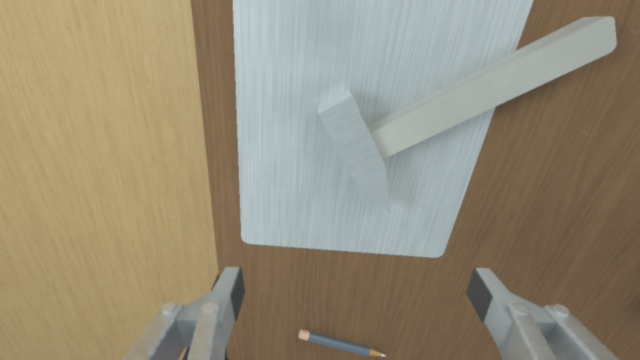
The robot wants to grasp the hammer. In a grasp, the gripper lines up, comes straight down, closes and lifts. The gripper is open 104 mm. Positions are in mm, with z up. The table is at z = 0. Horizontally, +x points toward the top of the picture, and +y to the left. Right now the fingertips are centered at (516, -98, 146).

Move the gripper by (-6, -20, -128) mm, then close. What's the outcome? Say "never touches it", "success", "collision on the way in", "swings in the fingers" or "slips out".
success

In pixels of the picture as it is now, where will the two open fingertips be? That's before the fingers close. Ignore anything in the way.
(303, 171) and (426, 171)
